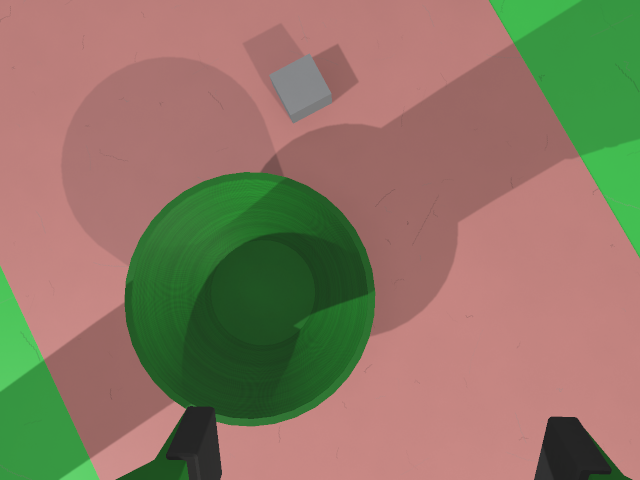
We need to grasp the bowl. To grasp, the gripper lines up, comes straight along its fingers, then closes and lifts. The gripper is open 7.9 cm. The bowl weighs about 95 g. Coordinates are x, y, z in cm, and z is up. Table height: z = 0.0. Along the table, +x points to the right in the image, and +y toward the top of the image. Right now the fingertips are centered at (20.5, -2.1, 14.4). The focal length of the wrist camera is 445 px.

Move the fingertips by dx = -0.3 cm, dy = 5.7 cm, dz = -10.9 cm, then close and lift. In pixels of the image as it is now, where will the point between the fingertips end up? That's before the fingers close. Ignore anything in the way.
(351, 242)

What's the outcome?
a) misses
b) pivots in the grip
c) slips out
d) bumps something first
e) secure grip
b
